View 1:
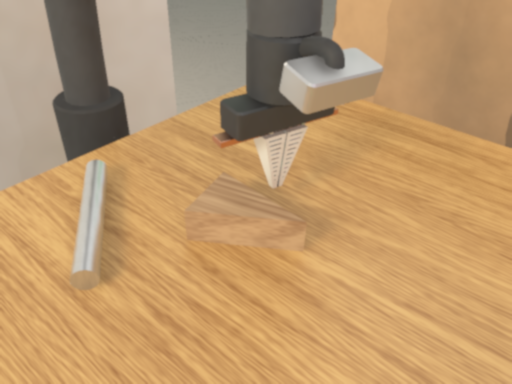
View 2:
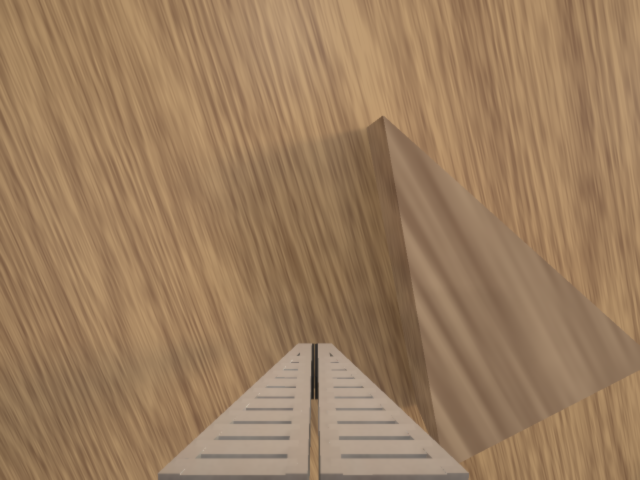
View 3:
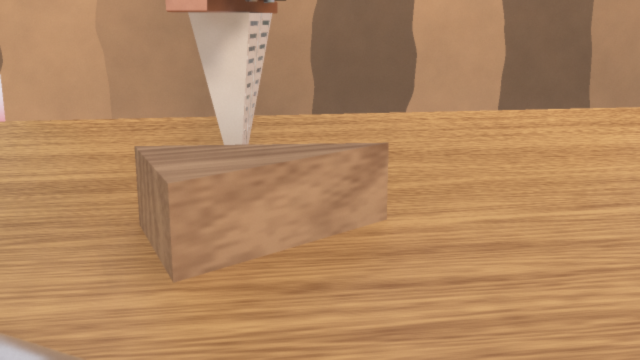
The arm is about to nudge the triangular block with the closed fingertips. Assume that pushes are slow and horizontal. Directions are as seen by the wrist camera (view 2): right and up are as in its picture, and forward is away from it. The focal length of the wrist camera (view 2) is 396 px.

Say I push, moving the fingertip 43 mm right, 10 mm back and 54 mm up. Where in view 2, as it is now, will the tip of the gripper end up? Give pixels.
(466, 171)

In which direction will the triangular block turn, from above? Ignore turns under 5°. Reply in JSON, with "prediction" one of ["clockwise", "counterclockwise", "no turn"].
{"prediction": "clockwise"}

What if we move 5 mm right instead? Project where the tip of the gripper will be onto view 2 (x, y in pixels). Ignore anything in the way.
(329, 353)

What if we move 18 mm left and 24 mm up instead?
(255, 275)

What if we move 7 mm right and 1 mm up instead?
(338, 351)
